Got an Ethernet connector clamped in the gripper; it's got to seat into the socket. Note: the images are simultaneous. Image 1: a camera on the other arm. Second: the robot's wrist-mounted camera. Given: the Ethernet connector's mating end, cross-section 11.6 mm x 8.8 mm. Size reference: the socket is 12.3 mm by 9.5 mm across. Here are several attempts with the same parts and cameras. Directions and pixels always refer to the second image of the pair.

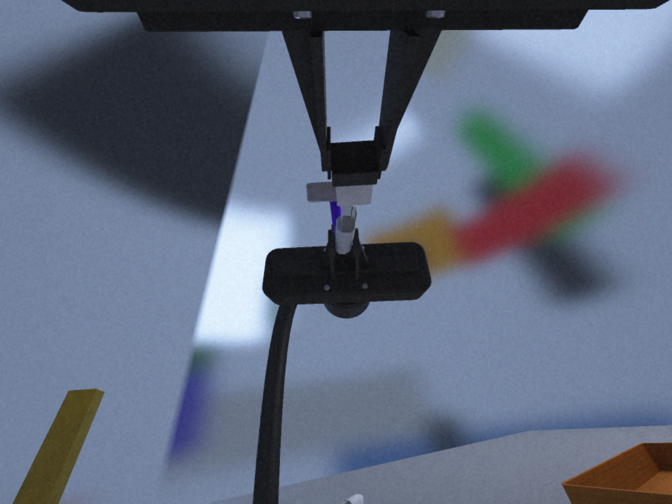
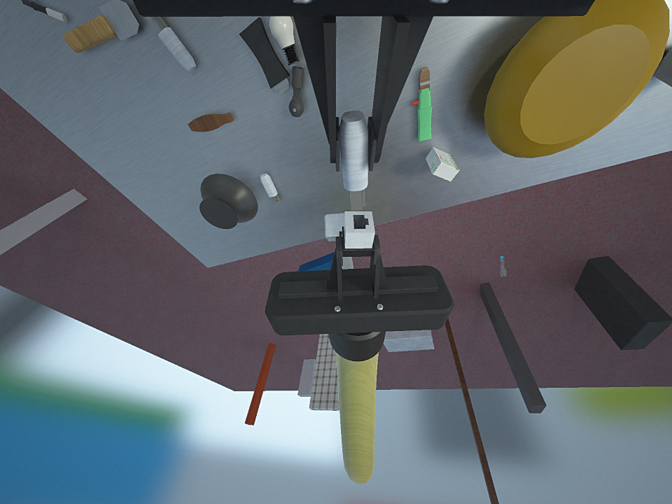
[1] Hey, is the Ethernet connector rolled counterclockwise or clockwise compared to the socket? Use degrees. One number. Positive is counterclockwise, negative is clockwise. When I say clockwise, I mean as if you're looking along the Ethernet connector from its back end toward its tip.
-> 0

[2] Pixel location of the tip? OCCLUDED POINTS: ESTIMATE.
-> (356, 203)

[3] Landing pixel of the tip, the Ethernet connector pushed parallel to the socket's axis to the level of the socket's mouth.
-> (354, 221)

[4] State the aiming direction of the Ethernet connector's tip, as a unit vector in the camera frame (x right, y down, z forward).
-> [0.10, 0.59, 0.80]

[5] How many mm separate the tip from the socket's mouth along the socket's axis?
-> 14.5 mm

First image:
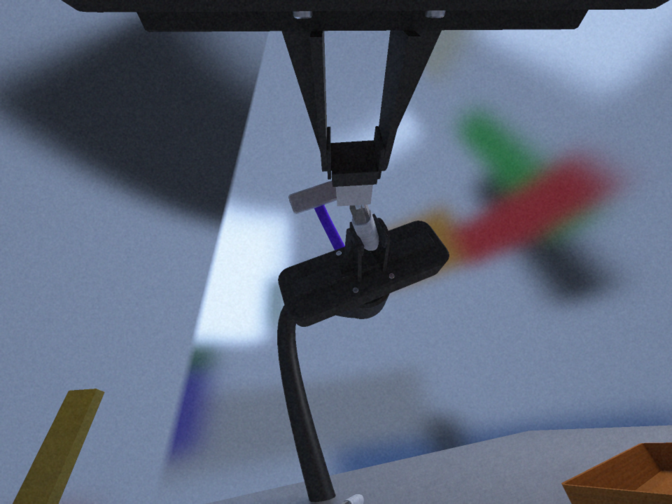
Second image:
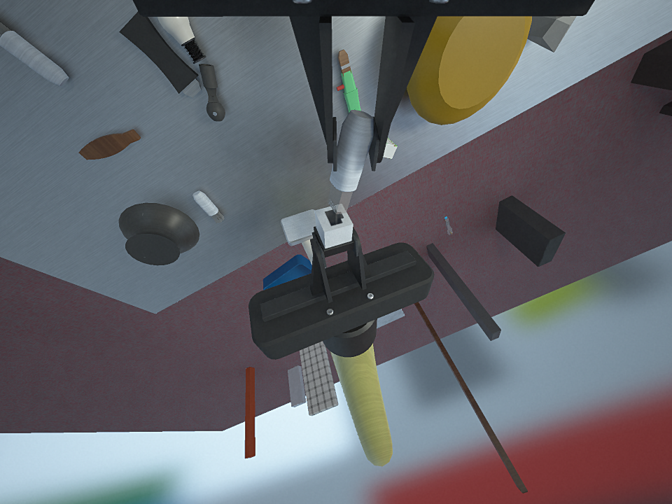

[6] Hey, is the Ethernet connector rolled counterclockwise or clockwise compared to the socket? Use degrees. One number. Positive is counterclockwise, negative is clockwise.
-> 6

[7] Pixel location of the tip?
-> (336, 207)

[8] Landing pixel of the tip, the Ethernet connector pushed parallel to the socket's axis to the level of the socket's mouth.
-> (336, 217)

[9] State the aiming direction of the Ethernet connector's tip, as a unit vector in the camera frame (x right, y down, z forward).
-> [-0.22, 0.69, 0.68]

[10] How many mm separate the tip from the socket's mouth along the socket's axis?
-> 7.8 mm

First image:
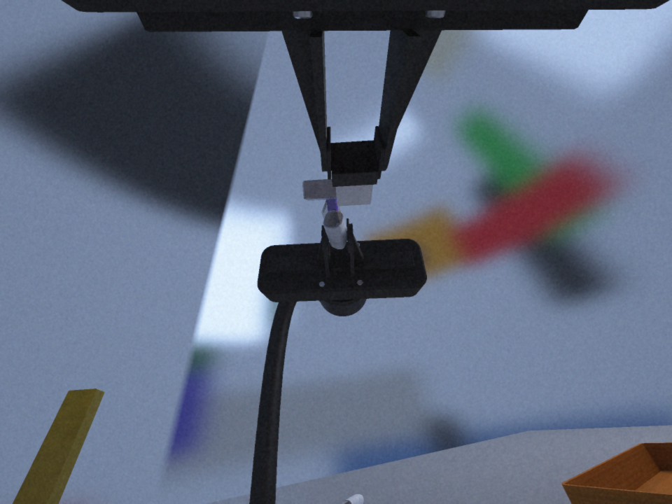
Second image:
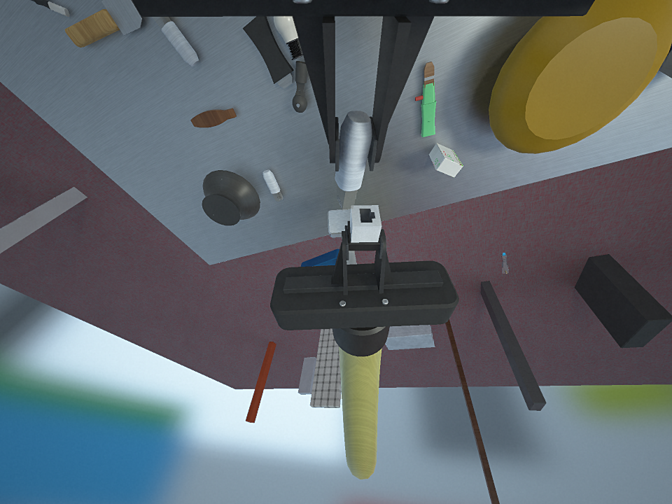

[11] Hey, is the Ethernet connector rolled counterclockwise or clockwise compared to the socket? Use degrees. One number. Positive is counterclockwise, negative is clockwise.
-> 18

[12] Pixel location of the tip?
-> (344, 203)

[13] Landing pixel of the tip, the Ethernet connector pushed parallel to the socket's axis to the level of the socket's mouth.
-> (343, 217)

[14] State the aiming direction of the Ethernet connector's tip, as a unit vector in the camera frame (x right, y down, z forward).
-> [-0.10, 0.57, 0.82]

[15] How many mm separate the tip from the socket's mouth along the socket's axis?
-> 12.1 mm

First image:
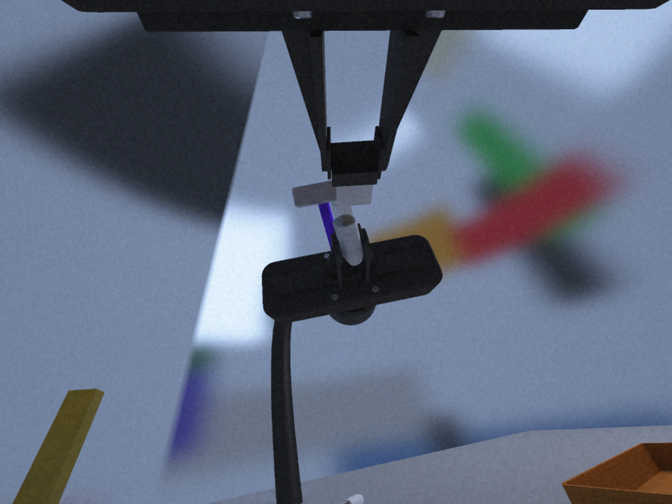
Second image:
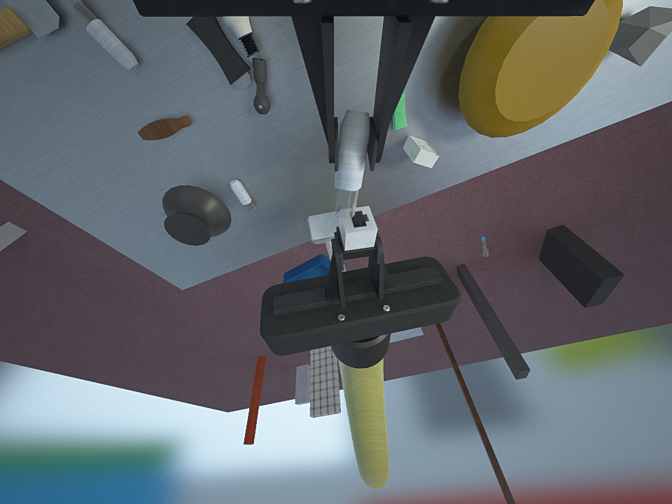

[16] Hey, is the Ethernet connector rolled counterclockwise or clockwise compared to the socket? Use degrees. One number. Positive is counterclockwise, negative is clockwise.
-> -33

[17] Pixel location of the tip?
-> (343, 214)

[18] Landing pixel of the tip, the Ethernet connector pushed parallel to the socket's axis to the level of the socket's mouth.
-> (343, 220)

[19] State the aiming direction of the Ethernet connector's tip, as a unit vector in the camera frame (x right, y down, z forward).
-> [-0.11, 0.86, 0.50]

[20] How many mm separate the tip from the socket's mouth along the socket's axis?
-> 4.7 mm

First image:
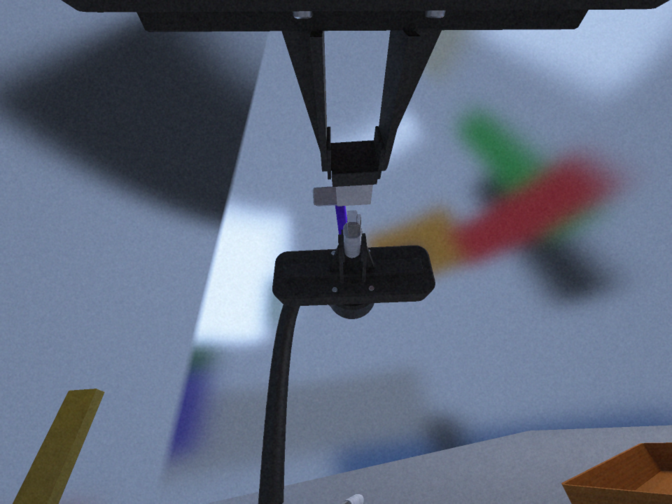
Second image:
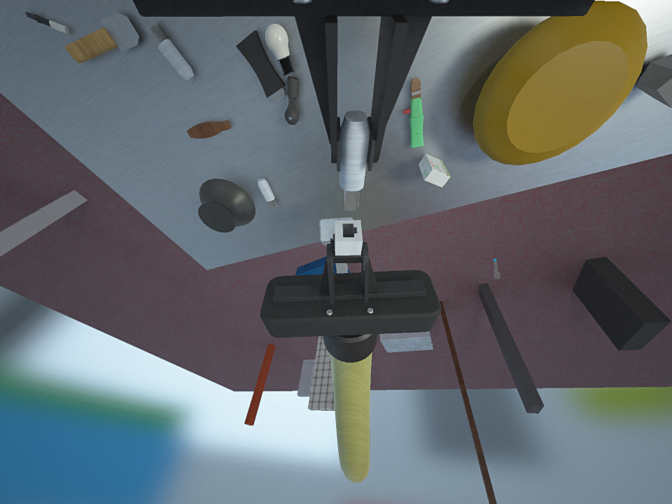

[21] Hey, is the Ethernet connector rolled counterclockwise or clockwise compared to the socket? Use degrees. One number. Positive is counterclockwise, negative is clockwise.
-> 0

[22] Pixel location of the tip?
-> (350, 204)

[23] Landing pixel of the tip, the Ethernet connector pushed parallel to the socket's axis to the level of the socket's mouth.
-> (348, 230)

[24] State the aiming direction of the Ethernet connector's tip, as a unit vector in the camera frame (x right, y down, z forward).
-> [0.00, 0.59, 0.81]

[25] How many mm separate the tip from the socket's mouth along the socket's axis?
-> 23.5 mm

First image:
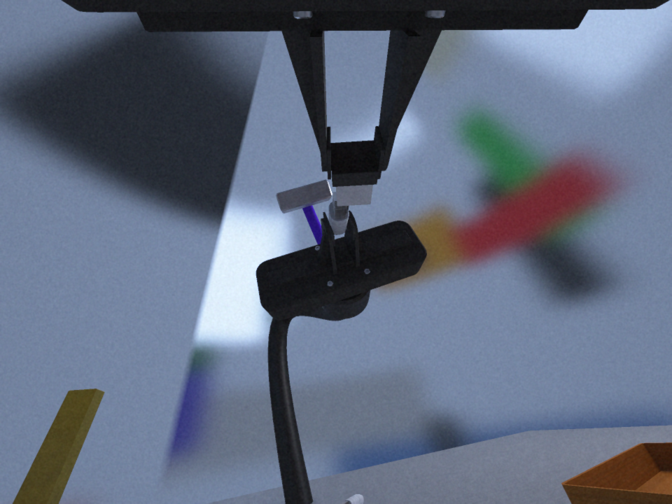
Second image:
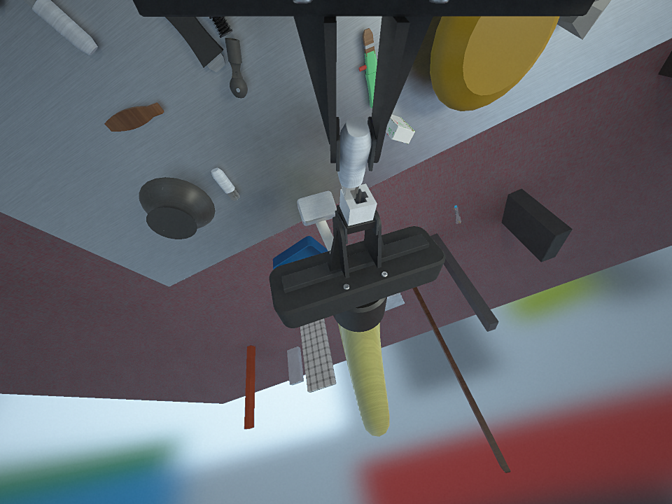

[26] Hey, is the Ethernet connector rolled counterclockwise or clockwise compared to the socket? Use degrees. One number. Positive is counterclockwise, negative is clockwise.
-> -6

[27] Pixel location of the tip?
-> (347, 191)

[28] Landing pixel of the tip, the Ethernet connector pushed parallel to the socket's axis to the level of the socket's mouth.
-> (347, 198)

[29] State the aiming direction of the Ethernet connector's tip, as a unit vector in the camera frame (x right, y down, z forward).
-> [-0.03, 0.29, 0.96]

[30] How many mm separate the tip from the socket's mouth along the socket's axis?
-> 6.3 mm
